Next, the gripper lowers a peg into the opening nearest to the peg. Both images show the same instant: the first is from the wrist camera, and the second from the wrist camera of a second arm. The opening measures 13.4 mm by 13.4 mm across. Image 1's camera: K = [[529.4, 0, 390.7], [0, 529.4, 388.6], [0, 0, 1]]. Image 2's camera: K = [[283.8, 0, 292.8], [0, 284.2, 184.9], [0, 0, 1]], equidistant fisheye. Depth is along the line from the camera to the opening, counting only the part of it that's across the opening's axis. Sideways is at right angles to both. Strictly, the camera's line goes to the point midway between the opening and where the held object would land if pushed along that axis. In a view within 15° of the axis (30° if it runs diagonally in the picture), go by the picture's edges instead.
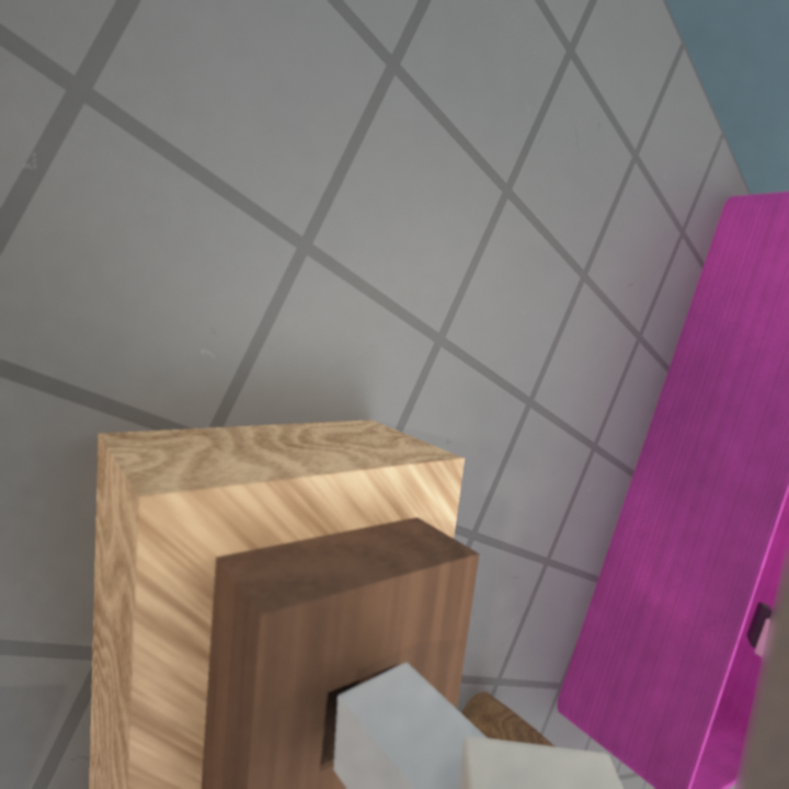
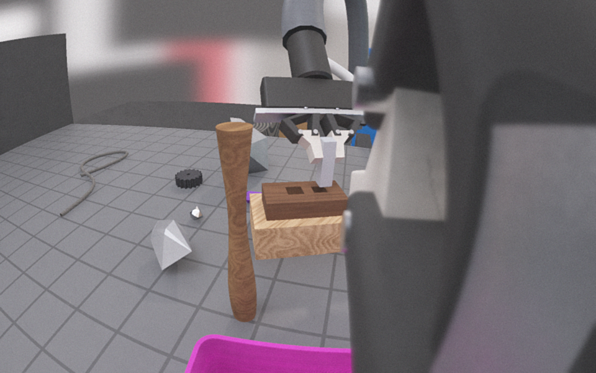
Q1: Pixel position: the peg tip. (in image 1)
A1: [368, 711]
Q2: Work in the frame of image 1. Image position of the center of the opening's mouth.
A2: [360, 715]
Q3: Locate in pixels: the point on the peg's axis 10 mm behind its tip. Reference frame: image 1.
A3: [409, 757]
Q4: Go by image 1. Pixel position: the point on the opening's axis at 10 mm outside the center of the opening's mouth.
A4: [396, 759]
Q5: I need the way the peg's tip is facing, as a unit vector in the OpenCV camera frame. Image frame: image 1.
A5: [-0.61, -0.20, 0.77]
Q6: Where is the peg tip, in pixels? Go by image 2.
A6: [323, 184]
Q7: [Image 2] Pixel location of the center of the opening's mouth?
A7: [319, 189]
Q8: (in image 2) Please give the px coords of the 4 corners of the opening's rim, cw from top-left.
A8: [311, 186], [323, 186], [327, 191], [314, 192]
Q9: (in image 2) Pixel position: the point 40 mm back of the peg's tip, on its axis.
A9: [327, 147]
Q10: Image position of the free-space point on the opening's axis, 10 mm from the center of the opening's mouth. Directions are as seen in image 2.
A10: [320, 180]
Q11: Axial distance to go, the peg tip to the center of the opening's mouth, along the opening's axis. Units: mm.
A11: 4.4 mm
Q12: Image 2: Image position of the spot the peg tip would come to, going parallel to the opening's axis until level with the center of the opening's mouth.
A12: [323, 188]
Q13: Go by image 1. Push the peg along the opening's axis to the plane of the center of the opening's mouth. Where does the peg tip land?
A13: [353, 693]
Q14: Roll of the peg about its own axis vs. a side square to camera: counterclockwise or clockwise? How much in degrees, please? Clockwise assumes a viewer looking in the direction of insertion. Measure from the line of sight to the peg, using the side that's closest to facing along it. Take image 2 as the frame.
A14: Can't tell exactly from this view: somewhere between 2° clockwise and 35° counterclockwise. I'd look again from closer, or from another side.
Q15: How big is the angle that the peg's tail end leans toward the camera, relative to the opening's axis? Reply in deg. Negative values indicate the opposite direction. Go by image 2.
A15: 1
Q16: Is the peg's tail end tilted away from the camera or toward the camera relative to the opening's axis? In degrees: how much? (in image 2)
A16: Toward, 1°
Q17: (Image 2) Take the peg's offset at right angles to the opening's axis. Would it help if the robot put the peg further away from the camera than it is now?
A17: No
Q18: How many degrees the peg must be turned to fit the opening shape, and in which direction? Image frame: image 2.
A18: 3° clockwise
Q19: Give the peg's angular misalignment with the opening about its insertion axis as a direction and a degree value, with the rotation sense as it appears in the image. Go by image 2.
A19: anticlockwise 3 deg
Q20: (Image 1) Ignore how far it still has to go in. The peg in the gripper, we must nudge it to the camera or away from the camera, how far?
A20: Away from the camera, 5.1 mm.
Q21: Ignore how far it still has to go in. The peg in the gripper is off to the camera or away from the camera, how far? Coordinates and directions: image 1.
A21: To the camera, 5.1 mm.
